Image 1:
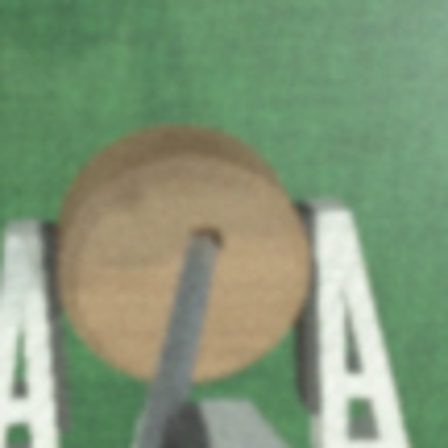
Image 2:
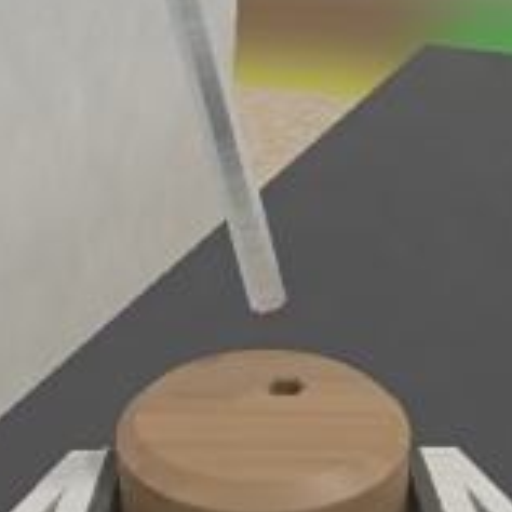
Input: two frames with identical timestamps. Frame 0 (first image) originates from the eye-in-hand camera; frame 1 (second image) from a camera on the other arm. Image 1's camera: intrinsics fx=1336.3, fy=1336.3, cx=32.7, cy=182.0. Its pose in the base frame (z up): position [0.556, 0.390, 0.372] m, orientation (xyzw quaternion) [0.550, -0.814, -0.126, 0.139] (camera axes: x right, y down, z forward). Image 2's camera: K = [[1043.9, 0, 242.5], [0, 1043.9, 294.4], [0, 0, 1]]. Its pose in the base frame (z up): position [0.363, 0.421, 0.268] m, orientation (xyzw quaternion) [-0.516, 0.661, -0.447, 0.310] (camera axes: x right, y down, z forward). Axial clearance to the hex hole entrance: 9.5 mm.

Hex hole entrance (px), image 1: [205, 243]
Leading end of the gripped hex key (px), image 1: [200, 249]
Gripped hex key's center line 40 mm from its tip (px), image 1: [164, 409]
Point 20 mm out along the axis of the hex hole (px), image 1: [226, 309]
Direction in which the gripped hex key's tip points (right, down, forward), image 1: [0.21, -0.38, 0.90]
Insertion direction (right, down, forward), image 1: [-0.01, -0.37, 0.93]
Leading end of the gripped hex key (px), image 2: [269, 305]
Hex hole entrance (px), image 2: [284, 385]
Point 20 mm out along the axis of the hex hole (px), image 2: [283, 238]
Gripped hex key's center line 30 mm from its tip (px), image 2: [207, 76]
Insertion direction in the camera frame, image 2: [0.03, 0.91, 0.41]
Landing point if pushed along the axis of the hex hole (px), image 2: [270, 371]
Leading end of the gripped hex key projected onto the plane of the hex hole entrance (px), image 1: [192, 220]
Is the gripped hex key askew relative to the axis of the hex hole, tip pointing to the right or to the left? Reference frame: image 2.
Right
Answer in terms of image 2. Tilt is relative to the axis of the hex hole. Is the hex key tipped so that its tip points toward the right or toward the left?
Its tip points toward the right.
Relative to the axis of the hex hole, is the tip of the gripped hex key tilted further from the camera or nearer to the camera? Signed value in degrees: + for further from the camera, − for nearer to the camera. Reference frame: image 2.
0
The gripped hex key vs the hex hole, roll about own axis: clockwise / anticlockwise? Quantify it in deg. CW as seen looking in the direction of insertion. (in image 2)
Can't tell exactly from this view: probably between 16° clockwise and 17° anticlockwise. A closer look or another angle would help.
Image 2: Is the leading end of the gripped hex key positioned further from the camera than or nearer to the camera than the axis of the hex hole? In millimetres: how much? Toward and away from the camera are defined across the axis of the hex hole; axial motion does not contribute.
Further, 3.7 mm
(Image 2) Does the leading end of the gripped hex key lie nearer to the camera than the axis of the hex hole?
No
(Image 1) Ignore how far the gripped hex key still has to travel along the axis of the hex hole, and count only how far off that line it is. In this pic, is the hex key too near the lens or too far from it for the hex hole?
Too near
